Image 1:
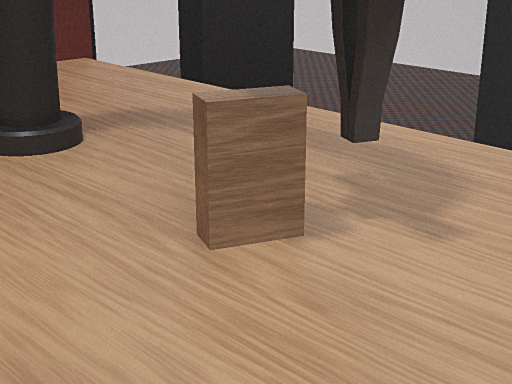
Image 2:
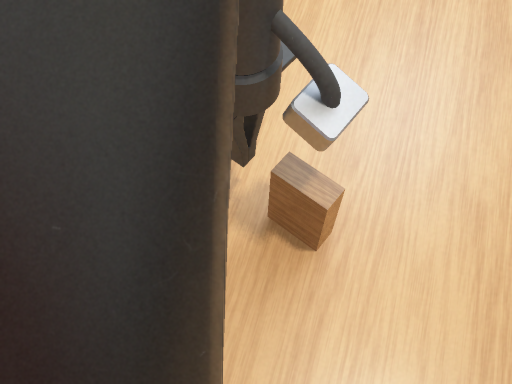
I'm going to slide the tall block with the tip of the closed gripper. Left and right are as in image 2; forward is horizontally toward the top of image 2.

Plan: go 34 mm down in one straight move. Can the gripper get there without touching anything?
Yes.
